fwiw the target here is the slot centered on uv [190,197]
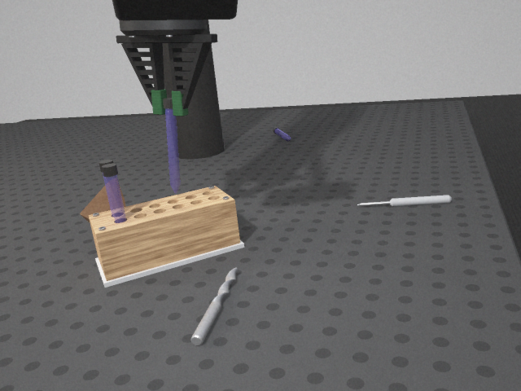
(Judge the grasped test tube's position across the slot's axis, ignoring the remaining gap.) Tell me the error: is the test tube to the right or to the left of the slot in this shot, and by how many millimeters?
To the left, 11.9 millimeters
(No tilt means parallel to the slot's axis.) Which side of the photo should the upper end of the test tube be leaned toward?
The left.
